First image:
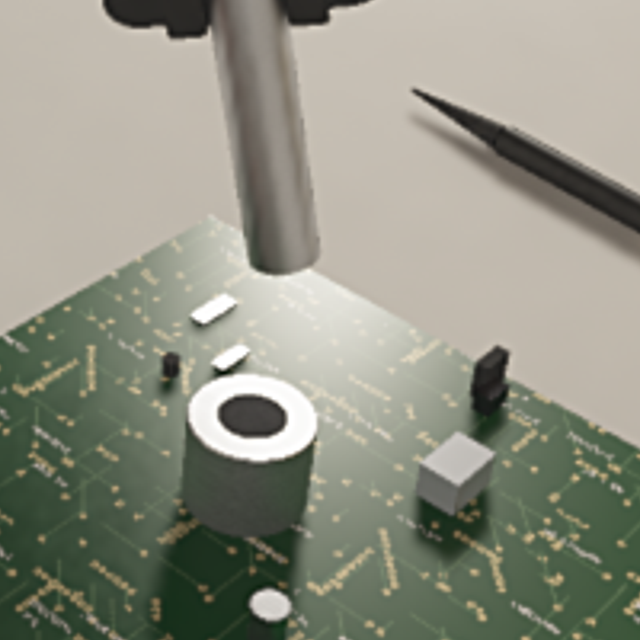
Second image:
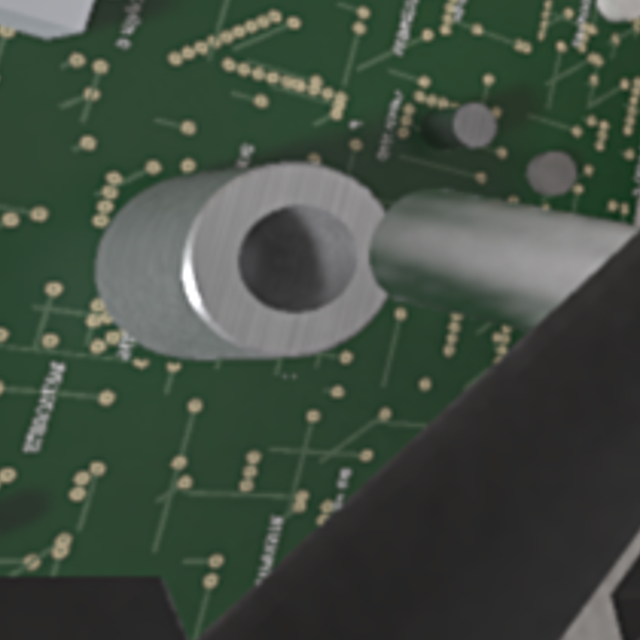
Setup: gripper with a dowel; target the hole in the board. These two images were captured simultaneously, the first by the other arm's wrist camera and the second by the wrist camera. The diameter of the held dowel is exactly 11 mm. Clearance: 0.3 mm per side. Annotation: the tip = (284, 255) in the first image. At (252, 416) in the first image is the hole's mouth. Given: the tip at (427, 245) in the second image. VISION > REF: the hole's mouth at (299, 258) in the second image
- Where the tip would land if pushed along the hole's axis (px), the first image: (267, 399)

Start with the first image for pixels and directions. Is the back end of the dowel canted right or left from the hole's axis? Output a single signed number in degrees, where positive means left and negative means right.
13

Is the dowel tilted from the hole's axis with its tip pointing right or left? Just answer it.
Right

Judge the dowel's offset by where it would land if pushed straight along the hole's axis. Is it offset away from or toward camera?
Away
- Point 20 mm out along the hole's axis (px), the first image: (264, 313)
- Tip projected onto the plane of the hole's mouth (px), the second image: (248, 258)

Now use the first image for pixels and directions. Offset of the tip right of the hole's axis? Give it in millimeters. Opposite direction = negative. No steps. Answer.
2.0
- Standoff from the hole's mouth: 27.8 mm
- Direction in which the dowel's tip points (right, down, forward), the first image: [0.15, 0.85, 0.51]
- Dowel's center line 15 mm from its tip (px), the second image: (546, 271)
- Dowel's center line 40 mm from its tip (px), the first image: (248, 12)

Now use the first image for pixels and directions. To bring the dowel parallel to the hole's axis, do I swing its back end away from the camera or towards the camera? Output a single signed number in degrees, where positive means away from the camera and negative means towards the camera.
0
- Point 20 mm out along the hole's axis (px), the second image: (424, 250)

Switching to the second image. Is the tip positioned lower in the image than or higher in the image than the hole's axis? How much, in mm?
Higher, 0.4 mm
